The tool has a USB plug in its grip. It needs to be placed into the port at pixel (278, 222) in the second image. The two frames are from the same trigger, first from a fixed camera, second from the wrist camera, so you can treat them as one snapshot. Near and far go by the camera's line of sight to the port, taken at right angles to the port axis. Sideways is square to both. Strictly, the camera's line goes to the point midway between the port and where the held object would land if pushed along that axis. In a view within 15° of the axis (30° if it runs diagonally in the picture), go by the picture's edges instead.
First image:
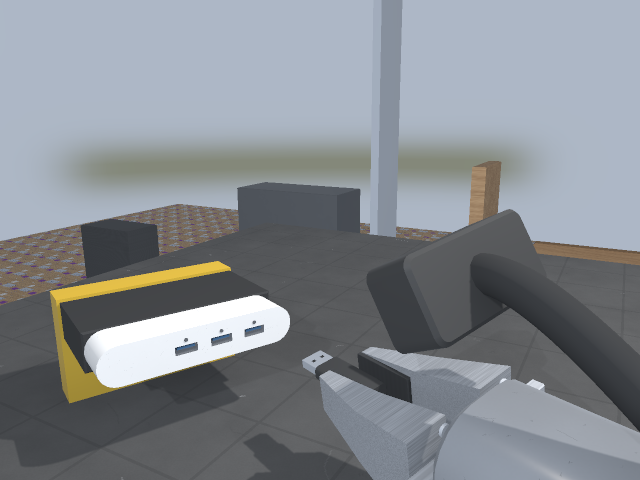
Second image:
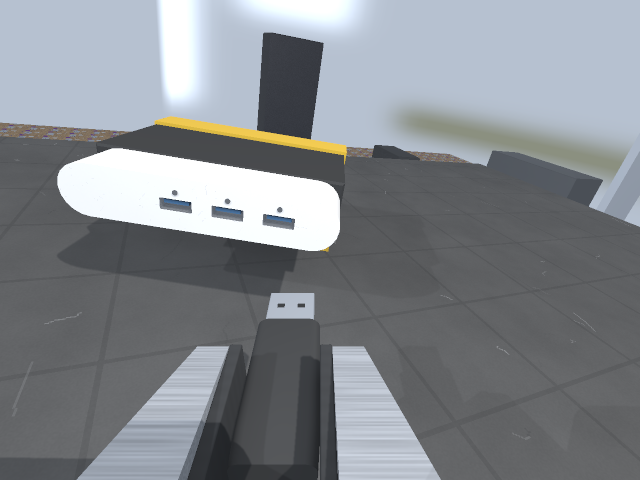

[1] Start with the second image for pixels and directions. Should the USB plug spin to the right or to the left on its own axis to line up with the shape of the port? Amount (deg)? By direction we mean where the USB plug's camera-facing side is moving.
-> 8.7° right
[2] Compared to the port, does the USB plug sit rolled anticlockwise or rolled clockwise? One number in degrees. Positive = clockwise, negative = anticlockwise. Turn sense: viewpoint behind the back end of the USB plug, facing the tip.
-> -8.7
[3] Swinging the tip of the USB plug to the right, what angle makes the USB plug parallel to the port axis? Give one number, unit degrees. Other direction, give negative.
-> 3.0
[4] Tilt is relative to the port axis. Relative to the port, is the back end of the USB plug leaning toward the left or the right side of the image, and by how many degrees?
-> Toward the right side, 3.0 degrees
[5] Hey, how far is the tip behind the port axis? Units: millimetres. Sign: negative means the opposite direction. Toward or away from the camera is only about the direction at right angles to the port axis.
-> 2.4
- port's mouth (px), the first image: [254, 330]
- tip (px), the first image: [311, 358]
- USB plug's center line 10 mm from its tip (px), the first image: [324, 365]
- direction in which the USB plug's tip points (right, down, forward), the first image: [-0.62, -0.19, 0.76]
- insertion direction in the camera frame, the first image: [-0.58, -0.19, 0.79]
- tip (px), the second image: [293, 298]
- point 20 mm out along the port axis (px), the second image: [268, 246]
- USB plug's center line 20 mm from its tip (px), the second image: [286, 353]
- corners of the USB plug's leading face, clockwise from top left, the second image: [271, 292], [314, 292], [314, 305], [272, 305]
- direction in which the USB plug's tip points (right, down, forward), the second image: [0.00, -0.47, 0.88]
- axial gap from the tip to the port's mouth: 40.1 mm
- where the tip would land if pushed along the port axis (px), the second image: [305, 235]
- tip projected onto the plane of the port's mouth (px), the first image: [271, 332]
